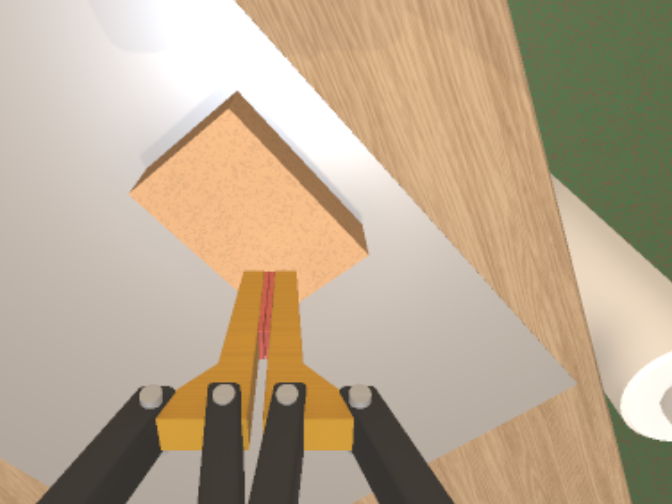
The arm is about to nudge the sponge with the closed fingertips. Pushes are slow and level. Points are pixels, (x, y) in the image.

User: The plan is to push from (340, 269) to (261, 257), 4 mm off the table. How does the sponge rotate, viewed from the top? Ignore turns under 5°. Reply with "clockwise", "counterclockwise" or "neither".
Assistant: clockwise
